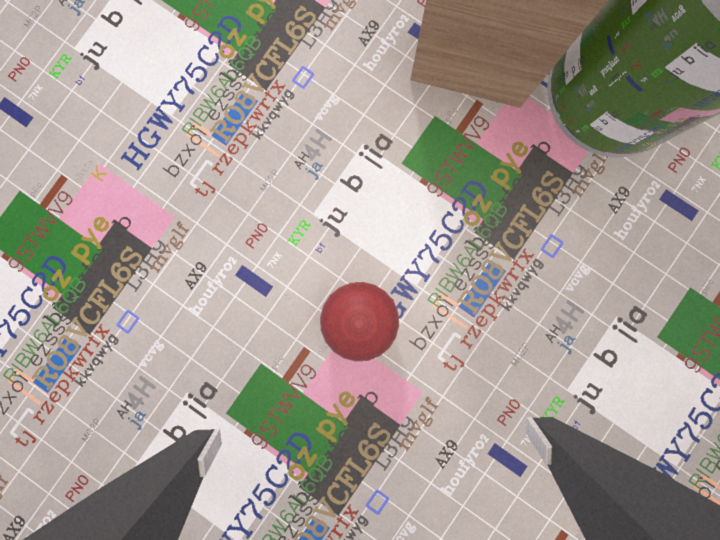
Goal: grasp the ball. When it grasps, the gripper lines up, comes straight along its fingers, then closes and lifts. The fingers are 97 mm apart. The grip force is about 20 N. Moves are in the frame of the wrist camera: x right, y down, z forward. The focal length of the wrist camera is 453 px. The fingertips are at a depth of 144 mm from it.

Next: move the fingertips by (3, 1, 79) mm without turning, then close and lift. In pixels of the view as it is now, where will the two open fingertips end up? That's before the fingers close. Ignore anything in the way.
(276, 380) and (473, 372)

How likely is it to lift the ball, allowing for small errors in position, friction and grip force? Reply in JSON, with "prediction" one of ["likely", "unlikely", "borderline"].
{"prediction": "unlikely"}
